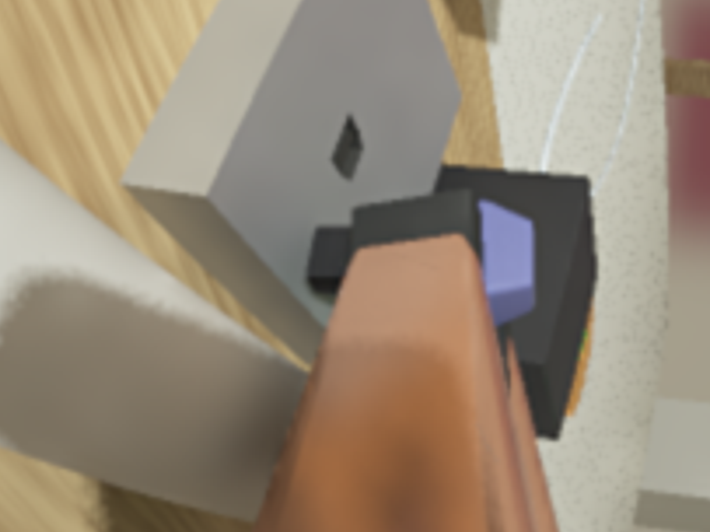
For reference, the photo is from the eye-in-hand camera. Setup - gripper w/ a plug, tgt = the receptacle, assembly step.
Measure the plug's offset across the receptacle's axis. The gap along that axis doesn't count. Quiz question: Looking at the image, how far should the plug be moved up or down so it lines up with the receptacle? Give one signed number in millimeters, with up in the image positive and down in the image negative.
+17 mm
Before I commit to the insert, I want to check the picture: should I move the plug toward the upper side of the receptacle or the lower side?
Move it toward the upper side in the picture.
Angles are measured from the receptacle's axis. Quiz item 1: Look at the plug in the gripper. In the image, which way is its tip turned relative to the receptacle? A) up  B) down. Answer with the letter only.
B
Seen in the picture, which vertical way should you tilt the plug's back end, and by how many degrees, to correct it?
Down, 7°
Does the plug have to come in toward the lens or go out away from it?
out
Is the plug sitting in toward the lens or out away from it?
in
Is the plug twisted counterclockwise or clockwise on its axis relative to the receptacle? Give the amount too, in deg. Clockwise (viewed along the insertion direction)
Unclear from this view: probably between 28° clockwise and 1° counterclockwise. A closer look or another angle would help.
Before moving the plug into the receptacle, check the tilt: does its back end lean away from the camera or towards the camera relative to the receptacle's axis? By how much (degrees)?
away, 11°
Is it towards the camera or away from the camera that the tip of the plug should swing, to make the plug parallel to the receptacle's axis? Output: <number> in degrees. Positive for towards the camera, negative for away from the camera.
-11
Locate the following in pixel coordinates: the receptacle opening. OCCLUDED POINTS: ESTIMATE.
x=349, y=150
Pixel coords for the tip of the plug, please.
x=316, y=264
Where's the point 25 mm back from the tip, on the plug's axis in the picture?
x=497, y=266
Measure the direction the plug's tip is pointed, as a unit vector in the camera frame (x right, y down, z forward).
[-0.99, 0.02, 0.14]
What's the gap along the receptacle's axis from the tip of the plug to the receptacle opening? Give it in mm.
1 mm
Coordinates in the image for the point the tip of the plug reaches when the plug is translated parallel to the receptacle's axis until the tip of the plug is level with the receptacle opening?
x=309, y=263
